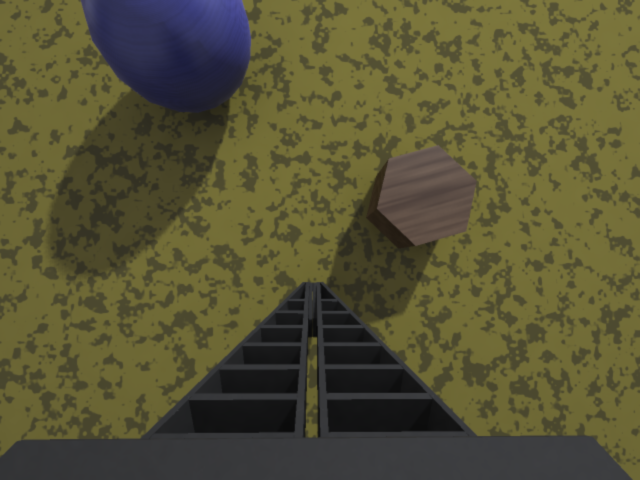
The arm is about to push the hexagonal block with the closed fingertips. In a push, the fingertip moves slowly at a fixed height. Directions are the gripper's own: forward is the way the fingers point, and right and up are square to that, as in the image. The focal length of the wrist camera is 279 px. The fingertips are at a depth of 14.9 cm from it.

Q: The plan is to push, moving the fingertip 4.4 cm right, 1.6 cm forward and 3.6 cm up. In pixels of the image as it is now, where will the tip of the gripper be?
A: (393, 218)

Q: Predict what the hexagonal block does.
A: It slides along with almost no turn.
